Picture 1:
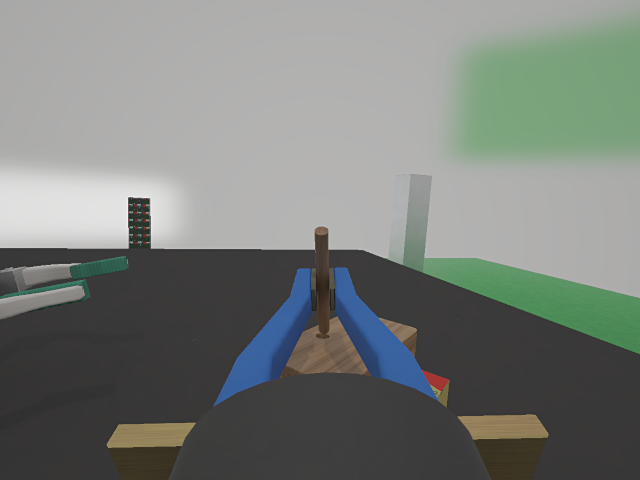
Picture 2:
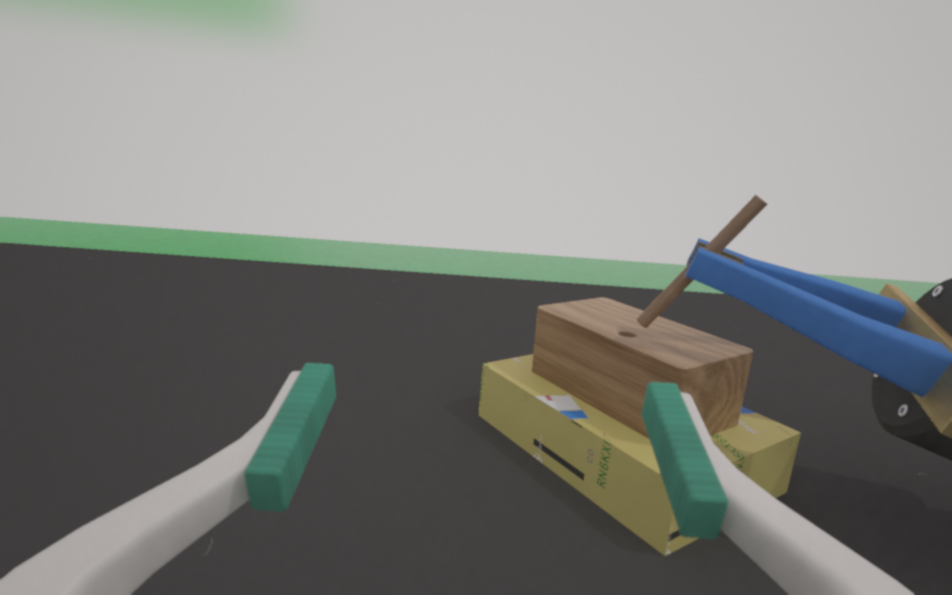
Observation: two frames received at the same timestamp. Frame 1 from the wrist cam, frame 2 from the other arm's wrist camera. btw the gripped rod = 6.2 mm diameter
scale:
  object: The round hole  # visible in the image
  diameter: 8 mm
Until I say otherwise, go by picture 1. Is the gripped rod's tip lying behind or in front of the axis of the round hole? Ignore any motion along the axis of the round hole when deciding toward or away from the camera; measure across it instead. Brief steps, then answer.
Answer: Picture 1: bottom at [324, 329], round hole at [322, 335]
Picture 2: bottom at [641, 323], round hole at [627, 334]
Let g be the gap along the axis, d the offset away from picture 1's camera, and s the offset to the right in picture 1
s ≈ 0.5 mm
In picture 1 it looks 3.4 mm out along the axis: 0.92 g + 0.39 d = 3.4
In picture 2 it looks 5.6 mm across the axis (right is positive): -1.0 d + 0.08 s = 5.6
Solving: g = 6.1 mm, d = -5.6 mm
Answer: In front
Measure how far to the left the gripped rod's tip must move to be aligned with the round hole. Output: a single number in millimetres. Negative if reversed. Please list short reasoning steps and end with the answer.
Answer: Bottom at [324, 329], round hole at [322, 335]
Gap along the axis ≈ 6.1 mm
Pushed straight in, it lands at [323, 339]
Its miss has a component of 0.9 px to the right
Scale that way ≈ 1.73 px/mm
Offset = 0.9 / 1.73 = 0.5 mm
Answer: 0.5
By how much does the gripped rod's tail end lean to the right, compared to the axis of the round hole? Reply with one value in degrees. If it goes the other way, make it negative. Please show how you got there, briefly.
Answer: Bottom at [324, 329]
50 mm back along its center line: [322, 266]
If it were straight, that would be at [329, 242]
The difference has a component of 5.1 px to the left
At about 1.96 px/mm, that's 5.1 / 1.96 = 2.6 mm
Its tail end leans asin(2.6 / 50) = 3° that way, so its bottom points to the right
Answer: -3
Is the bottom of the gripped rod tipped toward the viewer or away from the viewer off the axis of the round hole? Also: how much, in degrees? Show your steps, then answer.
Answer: If it were straight, the gripped rod would be seen about 68° from end-on
It's seen about 35° from end-on
Its tail end leans 68 - 35 = 33° toward the viewer, so its bottom points away from the viewer
Answer: 33° away
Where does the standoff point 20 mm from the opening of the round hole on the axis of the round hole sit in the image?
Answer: [324, 302]
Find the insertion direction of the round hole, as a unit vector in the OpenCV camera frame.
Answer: [-0.06, 0.99, 0.12]
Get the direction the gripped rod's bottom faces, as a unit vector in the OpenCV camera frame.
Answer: [0.02, 0.77, 0.64]
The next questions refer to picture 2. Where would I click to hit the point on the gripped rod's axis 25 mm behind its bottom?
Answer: [680, 283]
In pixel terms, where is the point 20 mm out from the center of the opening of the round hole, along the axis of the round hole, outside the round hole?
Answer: [633, 292]
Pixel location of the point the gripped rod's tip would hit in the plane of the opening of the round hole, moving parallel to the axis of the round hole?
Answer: [639, 335]
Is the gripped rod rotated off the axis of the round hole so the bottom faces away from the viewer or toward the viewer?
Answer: Away
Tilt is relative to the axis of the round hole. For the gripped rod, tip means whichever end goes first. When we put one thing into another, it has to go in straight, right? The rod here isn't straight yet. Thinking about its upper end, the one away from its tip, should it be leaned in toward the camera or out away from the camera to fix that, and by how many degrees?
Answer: Out away from the camera, 6 degrees.
